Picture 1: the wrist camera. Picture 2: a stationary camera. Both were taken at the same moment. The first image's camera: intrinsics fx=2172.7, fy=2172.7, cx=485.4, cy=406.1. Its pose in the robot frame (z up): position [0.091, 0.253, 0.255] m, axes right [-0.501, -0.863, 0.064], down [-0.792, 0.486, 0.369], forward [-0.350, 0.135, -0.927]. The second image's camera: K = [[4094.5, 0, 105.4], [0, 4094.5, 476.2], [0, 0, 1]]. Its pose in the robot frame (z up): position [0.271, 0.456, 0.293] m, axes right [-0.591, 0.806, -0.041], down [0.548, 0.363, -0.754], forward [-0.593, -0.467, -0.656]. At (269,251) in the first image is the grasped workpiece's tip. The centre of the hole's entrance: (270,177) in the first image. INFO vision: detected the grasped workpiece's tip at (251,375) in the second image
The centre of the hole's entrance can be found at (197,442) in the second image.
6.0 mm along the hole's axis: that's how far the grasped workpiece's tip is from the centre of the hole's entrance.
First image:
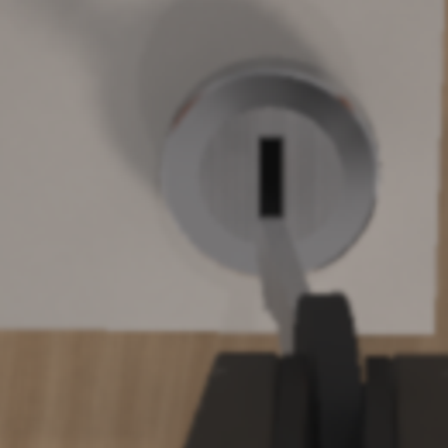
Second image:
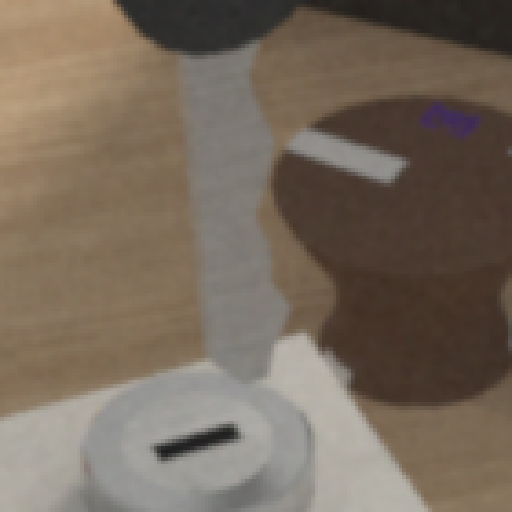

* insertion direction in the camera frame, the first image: [-0.06, -0.37, 0.93]
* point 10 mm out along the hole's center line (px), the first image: (267,207)
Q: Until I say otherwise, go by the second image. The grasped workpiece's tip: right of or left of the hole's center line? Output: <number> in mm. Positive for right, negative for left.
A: 5.1
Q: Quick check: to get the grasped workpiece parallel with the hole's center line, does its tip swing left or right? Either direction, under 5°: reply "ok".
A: ok
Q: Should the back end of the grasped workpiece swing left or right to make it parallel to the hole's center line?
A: right
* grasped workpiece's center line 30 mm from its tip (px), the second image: (226,82)
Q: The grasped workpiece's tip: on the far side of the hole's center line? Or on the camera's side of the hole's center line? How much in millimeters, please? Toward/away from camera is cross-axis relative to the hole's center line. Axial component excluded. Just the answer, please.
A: far side, 2.0 mm
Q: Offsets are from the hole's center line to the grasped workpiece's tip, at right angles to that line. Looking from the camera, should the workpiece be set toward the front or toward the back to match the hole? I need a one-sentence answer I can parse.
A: It should be set toward the front.
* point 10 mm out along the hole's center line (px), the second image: (194,357)
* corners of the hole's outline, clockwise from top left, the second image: (149,446), (233,422), (244,438), (160,463)
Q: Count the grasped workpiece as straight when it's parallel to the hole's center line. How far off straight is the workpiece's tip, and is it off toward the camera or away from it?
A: 7°, toward the camera
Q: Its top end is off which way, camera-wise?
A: Away from the camera.
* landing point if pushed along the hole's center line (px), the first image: (270,232)
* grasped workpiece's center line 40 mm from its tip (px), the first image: (321,403)
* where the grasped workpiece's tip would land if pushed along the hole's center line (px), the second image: (252,426)
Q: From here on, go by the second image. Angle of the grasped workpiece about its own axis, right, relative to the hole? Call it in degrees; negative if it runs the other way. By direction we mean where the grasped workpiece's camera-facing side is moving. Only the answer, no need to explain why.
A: 0
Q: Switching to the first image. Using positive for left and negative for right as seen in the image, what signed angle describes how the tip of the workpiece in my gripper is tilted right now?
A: 7°
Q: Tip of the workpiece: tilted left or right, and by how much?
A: Left by 7°
